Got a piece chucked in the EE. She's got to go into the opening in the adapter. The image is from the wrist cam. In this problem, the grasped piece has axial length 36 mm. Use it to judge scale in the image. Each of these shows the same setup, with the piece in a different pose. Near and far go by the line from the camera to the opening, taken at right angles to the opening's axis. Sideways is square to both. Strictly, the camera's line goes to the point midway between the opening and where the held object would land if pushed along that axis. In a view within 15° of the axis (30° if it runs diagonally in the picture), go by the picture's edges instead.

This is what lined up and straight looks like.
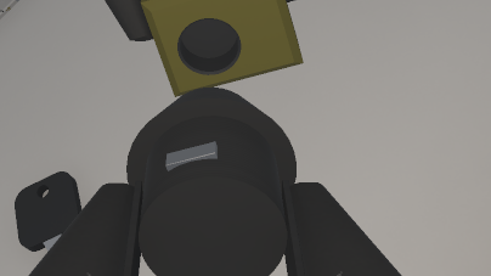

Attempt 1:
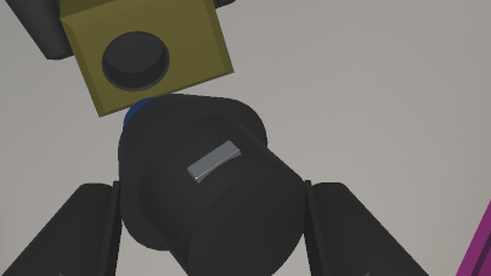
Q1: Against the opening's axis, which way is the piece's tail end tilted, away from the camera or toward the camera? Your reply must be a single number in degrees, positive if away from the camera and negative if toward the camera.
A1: +3
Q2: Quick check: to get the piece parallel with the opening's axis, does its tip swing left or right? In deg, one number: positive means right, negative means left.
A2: +21
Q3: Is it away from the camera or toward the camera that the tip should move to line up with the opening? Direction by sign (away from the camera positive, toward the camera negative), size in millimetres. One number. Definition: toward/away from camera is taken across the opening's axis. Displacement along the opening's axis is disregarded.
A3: -2
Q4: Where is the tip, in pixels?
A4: (144, 119)
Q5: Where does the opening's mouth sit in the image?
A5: (135, 61)

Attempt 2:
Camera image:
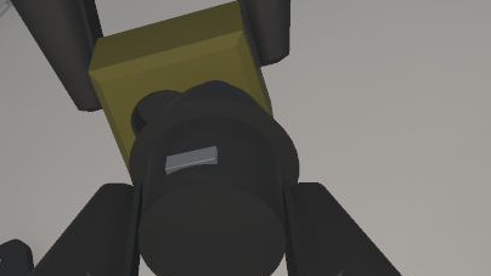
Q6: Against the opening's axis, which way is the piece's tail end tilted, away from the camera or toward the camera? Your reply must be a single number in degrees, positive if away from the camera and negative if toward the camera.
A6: +4
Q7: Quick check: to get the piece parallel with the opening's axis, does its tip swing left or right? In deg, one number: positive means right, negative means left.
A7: -2
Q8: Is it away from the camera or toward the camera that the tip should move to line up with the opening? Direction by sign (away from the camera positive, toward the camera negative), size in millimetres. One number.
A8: +6
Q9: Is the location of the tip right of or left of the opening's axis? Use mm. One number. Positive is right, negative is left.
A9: +9
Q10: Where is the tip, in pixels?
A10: (216, 99)
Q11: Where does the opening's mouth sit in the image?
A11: (167, 122)

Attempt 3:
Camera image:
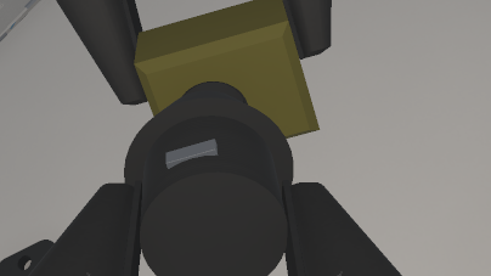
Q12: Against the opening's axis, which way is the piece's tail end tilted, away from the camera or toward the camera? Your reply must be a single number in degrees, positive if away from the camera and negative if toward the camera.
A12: -1
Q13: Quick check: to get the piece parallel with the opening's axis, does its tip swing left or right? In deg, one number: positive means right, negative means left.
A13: +1
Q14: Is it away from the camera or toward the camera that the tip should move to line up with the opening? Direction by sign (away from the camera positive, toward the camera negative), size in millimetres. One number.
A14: +1
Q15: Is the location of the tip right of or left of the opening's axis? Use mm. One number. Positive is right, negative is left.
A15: -2
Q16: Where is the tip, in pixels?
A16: (204, 113)
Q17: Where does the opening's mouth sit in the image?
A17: (212, 113)

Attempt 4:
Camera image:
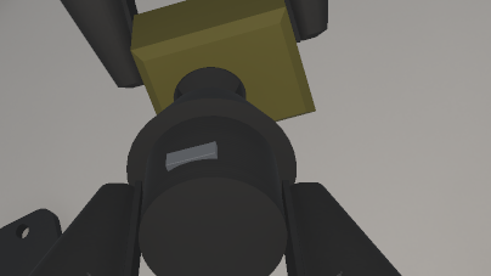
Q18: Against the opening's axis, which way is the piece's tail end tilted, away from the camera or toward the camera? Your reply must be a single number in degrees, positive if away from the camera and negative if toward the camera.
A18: -4
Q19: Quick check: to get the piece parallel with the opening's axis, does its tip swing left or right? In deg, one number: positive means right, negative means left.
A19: -2
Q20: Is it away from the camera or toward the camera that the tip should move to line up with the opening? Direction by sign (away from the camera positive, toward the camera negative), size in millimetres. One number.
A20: 0
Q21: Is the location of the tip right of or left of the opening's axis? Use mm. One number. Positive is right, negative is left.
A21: 0
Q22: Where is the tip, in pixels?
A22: (210, 108)
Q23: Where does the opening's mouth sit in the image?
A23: (209, 97)

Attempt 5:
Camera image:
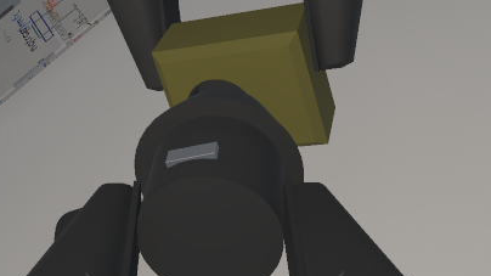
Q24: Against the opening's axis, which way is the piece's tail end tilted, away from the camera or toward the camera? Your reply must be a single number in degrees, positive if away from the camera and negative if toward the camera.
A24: -3
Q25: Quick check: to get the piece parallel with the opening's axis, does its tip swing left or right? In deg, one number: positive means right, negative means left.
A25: +9
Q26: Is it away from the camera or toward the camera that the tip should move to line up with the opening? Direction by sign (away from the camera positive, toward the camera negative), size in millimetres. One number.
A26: +5
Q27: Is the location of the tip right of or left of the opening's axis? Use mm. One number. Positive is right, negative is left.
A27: +1
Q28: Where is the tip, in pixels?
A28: (226, 108)
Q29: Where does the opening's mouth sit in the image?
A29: (220, 110)

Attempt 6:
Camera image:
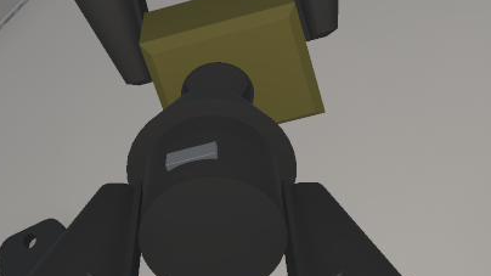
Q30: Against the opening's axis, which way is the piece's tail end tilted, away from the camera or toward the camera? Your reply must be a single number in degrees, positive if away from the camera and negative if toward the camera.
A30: 0
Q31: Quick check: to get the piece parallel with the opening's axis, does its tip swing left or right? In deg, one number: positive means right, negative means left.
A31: 0
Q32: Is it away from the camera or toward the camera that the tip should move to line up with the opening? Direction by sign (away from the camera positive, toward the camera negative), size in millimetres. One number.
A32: -1
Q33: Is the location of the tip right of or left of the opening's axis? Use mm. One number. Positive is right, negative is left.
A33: -1
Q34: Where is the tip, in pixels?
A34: (210, 108)
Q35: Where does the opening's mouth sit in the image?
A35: (217, 94)
